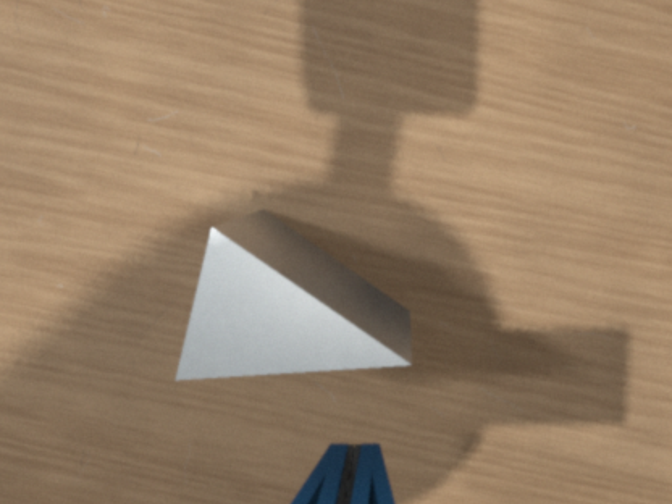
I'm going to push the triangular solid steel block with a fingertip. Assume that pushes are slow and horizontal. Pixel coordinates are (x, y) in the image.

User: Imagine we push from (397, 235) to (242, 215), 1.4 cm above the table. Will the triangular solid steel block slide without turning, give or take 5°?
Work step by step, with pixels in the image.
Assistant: In the image, it goes mostly left.
The center of mass is at (287, 300). Projected to the push's height, it's at (292, 293).
The push's line passes above the center of mass.
Pushing left, above the center of mass, turns it counterclockwise.
Answer: No
